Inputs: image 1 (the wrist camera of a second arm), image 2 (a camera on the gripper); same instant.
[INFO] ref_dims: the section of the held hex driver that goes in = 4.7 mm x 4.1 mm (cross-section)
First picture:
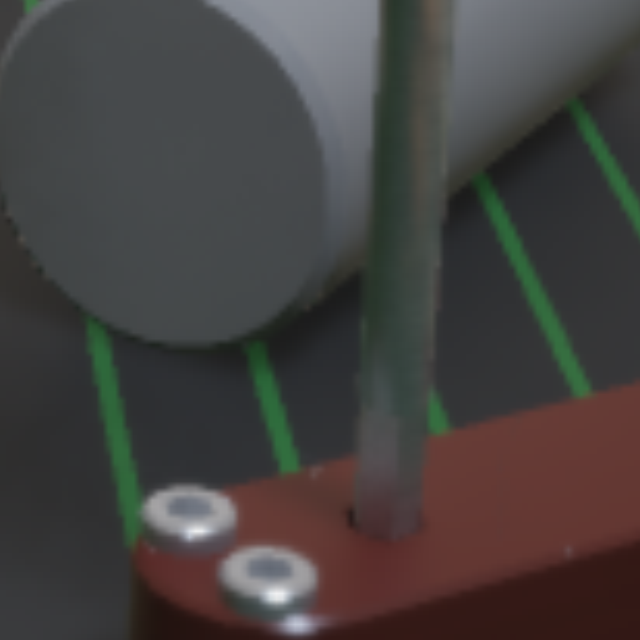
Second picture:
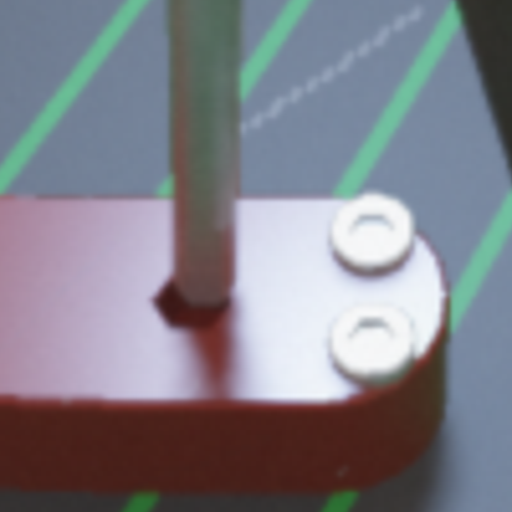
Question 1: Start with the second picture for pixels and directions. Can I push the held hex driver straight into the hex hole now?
No. Tilt the held hex driver's rear end 5° left and 2° toward the camera, pivoting on its tip. Turn it 3° clockwise, as seen from its rear end. Shift the held hex driver 1.2 mm left and 1.2 mm toward the camera. Then guide it straight in.
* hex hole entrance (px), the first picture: [385, 517]
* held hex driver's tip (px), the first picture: [386, 525]
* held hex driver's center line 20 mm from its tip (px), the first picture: [402, 262]
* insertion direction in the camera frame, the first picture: [-0.03, 0.89, 0.45]
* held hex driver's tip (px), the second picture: [205, 283]
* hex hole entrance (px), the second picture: [191, 300]
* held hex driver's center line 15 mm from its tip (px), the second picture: [205, 163]
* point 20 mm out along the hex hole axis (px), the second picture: [165, 150]
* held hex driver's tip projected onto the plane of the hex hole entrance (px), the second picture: [205, 285]
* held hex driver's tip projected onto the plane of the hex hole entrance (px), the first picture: [385, 529]

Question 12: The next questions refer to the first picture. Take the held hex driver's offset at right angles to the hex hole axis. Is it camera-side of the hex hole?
Yes.

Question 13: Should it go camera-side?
No.
